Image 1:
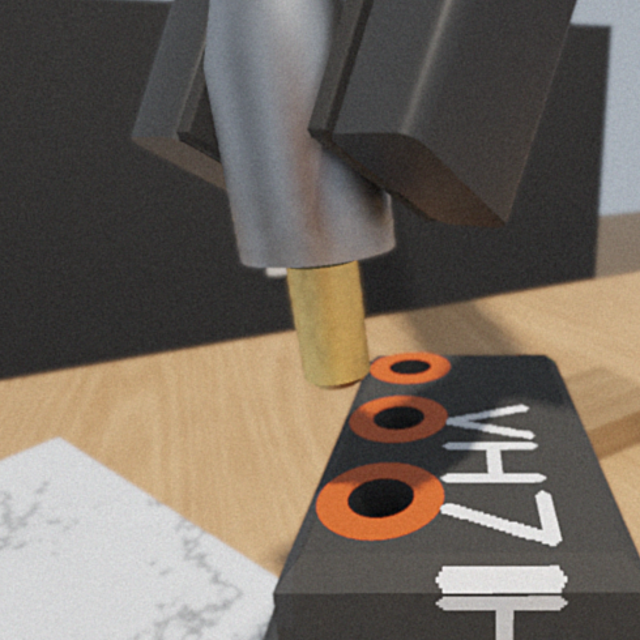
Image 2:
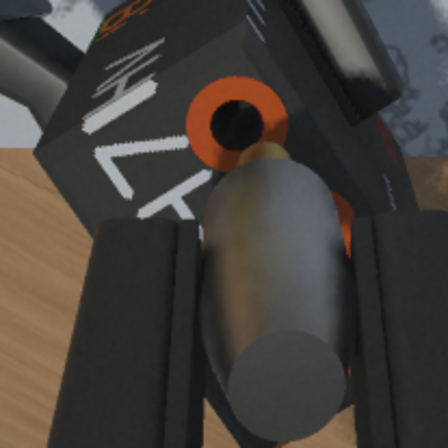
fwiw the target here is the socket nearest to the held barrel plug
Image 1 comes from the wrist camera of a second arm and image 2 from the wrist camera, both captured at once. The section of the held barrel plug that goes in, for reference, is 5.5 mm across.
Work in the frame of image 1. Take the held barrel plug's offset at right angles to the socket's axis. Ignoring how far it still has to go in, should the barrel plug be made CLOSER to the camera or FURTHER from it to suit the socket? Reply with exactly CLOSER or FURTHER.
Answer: CLOSER
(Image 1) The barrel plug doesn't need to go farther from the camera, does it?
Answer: No, it doesn't.
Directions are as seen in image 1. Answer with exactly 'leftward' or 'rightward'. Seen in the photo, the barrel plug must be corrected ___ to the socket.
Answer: rightward
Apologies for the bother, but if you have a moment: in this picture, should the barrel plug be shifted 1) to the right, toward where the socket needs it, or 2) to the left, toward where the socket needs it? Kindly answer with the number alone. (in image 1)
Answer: 1
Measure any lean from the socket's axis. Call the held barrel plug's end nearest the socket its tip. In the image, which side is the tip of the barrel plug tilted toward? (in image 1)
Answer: Right
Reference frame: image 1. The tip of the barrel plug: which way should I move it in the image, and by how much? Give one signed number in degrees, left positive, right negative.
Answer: 3°
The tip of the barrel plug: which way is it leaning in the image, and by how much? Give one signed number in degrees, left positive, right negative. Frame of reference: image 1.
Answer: -3°
